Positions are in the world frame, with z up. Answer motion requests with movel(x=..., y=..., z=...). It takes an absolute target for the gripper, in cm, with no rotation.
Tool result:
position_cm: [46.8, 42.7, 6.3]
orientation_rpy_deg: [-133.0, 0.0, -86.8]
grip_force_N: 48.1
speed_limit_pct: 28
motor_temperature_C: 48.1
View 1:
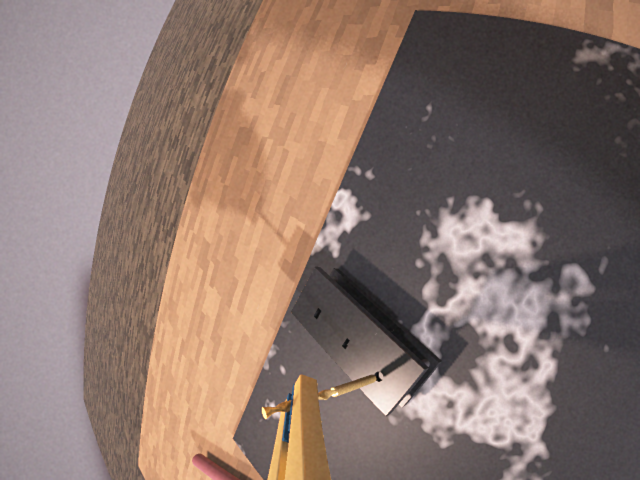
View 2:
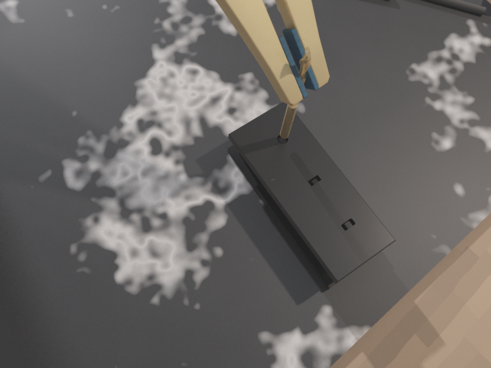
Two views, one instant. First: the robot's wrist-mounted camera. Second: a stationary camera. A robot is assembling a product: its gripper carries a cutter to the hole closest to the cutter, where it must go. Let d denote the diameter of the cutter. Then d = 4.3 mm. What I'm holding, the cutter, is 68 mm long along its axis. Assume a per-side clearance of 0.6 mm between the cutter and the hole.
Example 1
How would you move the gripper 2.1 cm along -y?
movel(x=46.8, y=40.6, z=6.3)

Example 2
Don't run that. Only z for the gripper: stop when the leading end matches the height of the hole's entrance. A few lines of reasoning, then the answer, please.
Now at [46.8, 42.7, 6.3]
Move by [0.0, 0.0, -0.5]
x: 46.8 + 0.0 = 46.8
y: 42.7 + 0.0 = 42.7
z: 6.3 - 0.5 = 5.8
Answer: movel(x=46.8, y=42.7, z=5.8)
